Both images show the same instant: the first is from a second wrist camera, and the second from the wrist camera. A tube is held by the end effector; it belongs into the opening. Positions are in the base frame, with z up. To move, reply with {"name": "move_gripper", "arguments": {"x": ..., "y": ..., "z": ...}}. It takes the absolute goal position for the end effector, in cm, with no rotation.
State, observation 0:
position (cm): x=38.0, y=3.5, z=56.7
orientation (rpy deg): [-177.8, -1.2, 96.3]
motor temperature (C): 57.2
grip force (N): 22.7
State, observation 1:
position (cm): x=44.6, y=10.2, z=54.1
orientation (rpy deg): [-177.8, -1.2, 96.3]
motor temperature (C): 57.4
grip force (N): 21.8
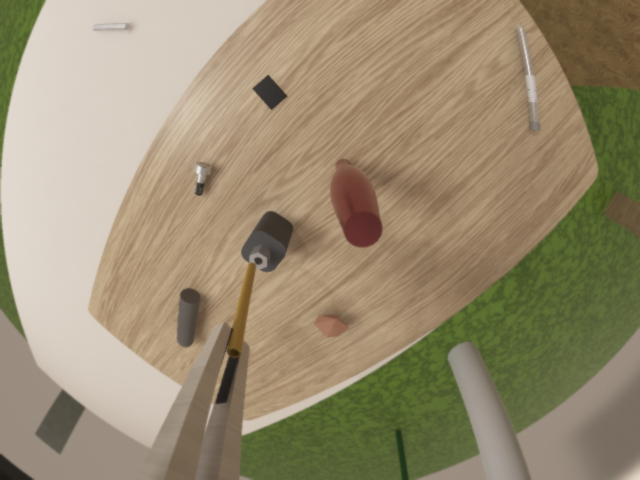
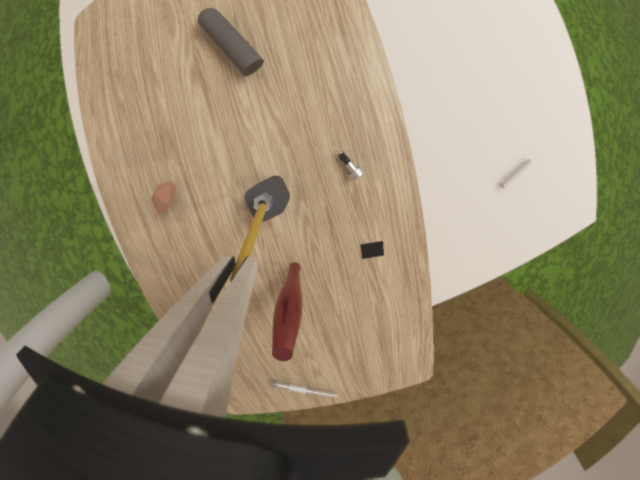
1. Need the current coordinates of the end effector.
x=44.6, y=10.2, z=54.1
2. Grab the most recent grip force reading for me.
21.8 N
